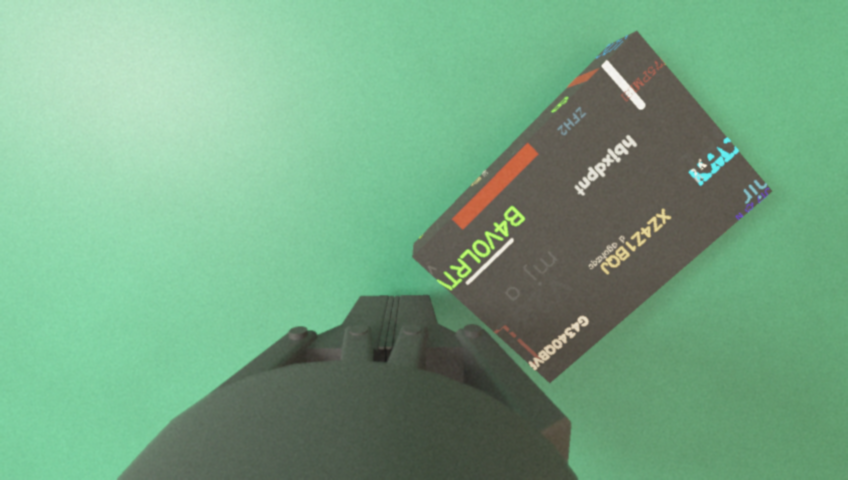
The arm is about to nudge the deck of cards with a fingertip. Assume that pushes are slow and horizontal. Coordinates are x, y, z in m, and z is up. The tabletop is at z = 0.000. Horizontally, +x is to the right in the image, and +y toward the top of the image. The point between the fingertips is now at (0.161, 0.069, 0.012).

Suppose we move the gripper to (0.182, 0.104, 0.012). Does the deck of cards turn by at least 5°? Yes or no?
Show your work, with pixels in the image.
The push goes from (395, 324) to (461, 218).
In the image, it goes mostly up.
The center of mass is at (578, 219).
The push's line passes left of the center of mass.
Pushing up, left of the center of mass, turns it clockwise.
Answer: Yes

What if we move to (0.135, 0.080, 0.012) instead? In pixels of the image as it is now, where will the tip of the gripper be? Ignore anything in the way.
(313, 291)

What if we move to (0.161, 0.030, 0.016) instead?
(395, 434)

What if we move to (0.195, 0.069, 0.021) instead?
(502, 337)
